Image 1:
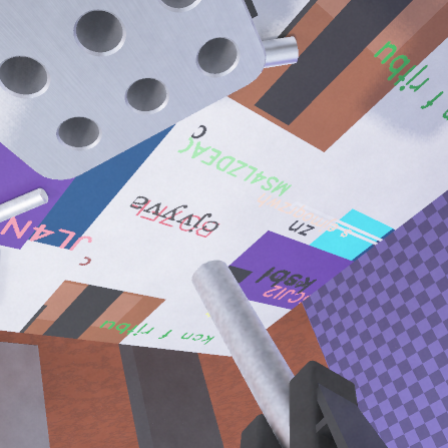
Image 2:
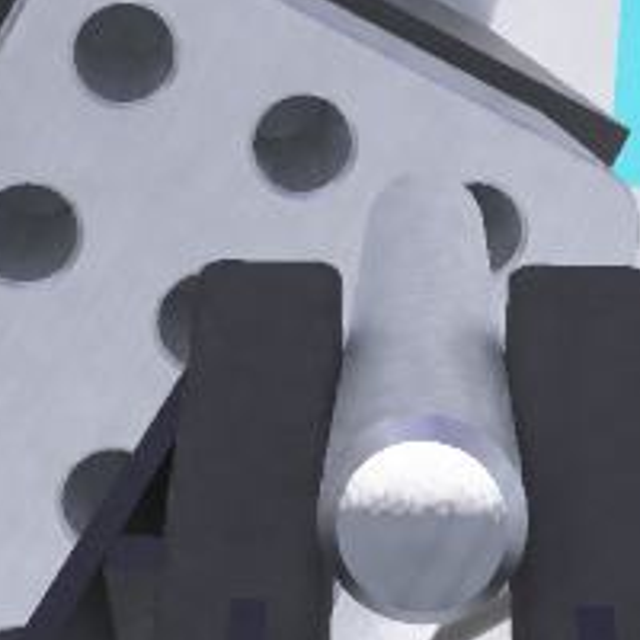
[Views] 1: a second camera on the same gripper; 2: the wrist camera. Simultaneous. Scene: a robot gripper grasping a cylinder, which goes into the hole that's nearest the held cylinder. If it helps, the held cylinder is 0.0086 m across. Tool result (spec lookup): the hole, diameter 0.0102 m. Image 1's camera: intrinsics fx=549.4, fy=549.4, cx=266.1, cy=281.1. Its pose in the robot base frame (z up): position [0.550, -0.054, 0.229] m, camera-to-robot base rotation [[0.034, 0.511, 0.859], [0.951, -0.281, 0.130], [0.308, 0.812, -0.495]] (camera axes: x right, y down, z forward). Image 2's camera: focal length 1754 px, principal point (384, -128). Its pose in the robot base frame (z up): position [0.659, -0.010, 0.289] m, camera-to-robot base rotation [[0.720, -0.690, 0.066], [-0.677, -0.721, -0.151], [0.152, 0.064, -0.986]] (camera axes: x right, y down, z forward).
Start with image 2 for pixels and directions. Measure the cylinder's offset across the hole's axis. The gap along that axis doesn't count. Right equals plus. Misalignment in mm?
3.4 mm

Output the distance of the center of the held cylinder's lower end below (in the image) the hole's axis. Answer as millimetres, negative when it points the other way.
-5.3

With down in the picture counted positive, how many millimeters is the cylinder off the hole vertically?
-5.3 mm

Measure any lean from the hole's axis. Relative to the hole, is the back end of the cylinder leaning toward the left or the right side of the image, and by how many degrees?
Toward the left side, 10.2 degrees

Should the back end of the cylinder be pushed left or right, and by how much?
Right, 10.2°

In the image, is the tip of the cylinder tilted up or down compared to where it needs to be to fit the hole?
down

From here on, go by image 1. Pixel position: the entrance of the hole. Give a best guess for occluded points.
(147, 96)

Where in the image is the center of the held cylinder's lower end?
(208, 271)

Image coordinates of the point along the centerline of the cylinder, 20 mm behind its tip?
(248, 341)

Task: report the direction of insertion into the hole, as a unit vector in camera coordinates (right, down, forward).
[-0.31, -0.81, 0.50]

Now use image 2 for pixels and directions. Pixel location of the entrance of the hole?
(303, 144)

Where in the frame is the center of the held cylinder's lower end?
(425, 226)

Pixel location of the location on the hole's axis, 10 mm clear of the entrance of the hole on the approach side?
(314, 167)

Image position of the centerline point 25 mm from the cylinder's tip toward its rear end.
(424, 312)

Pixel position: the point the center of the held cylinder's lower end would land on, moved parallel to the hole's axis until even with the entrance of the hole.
(336, 92)

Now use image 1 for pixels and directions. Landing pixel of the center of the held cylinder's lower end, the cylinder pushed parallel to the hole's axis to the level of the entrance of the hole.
(158, 113)

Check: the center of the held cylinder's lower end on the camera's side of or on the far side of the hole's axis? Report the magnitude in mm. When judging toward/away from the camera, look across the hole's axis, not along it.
6.2 mm to the far side
